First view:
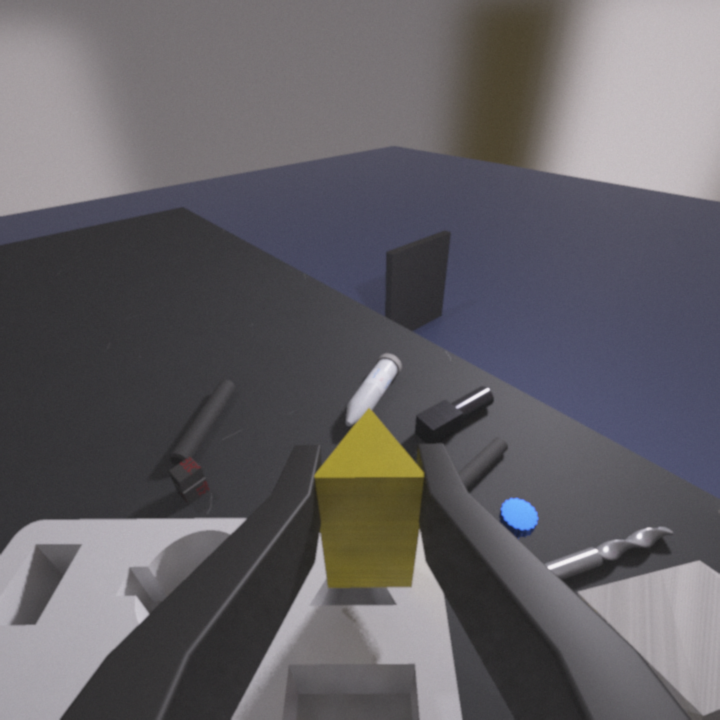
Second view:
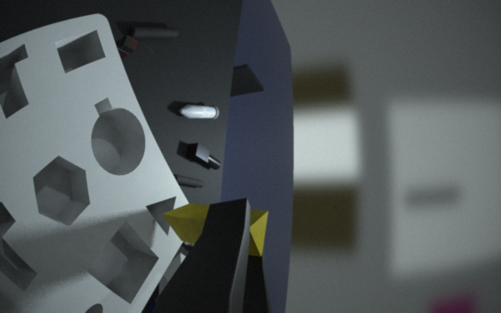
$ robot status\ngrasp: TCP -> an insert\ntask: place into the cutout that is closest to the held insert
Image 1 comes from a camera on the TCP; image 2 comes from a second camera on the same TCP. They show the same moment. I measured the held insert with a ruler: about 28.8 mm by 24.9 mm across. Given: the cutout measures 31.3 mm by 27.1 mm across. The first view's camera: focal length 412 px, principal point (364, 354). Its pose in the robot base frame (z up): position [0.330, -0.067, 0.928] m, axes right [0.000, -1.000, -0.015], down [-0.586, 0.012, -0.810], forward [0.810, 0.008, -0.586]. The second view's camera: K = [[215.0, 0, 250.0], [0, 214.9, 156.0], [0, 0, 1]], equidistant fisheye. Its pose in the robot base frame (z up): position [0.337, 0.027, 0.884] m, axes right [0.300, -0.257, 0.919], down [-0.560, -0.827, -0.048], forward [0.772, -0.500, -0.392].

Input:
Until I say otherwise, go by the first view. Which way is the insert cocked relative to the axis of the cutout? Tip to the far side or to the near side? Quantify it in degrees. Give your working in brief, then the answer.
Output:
If it were straight, the insert would be seen about 27° from end-on
It's seen about 26° from end-on
Its rear end leans 27 - 26 = 1° to the near side, so its tip points to the far side
Answer: Far side, 1°
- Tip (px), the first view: (369, 563)
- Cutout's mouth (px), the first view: (353, 579)
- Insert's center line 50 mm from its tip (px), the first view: (369, 477)
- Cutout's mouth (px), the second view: (163, 213)
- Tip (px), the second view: (178, 219)
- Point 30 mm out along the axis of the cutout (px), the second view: (196, 217)
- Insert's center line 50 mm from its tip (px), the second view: (242, 229)
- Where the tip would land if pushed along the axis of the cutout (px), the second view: (168, 217)
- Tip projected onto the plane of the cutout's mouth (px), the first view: (369, 576)
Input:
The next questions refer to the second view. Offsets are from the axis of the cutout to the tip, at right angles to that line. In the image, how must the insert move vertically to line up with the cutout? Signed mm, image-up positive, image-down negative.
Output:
+2.9 mm
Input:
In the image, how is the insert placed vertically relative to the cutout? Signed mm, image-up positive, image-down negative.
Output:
-2.9 mm
